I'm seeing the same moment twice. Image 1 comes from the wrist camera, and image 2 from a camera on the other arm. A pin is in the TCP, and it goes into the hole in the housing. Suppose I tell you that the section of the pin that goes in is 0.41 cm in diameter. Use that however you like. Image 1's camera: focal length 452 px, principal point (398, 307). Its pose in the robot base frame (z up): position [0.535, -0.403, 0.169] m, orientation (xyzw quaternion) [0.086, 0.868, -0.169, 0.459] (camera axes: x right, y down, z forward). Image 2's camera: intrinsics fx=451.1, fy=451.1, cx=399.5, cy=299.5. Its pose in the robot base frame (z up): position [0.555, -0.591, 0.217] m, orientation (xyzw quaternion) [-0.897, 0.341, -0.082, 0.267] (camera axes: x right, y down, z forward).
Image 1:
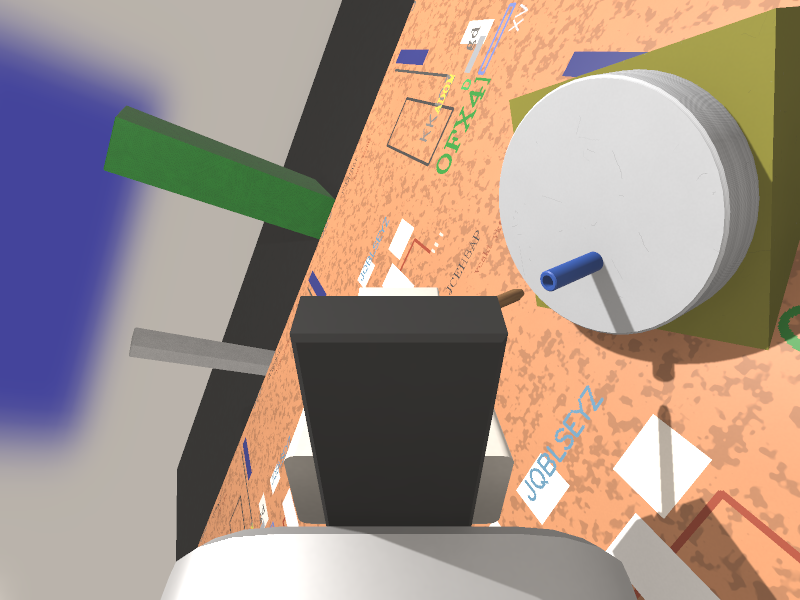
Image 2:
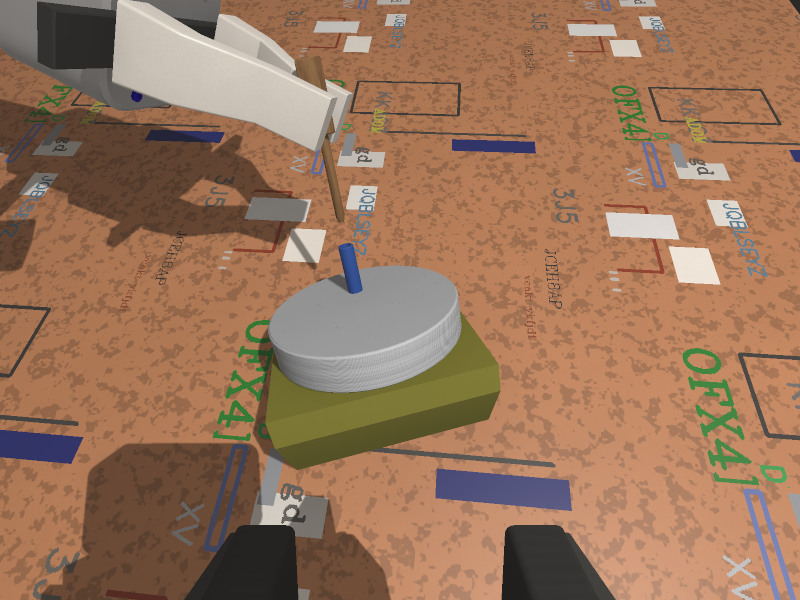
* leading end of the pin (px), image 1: (521, 292)
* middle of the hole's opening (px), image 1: (547, 281)
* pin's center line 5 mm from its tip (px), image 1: (509, 297)
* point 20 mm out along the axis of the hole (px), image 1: (503, 300)
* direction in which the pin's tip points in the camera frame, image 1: [0.85, -0.32, 0.43]
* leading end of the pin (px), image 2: (341, 221)
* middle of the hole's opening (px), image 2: (345, 245)
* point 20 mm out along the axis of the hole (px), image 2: (336, 204)
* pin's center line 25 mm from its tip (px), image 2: (329, 166)
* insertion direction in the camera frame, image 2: [0.16, 0.88, 0.44]
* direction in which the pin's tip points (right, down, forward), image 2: [0.15, 0.88, 0.44]
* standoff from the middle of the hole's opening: 0.0115 m
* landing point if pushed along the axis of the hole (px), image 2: (346, 245)
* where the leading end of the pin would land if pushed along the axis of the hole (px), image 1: (546, 281)

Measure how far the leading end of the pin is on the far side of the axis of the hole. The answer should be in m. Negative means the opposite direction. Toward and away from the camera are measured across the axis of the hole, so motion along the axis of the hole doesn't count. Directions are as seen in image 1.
0.0006

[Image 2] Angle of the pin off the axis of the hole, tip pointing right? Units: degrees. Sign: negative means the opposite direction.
-0.7
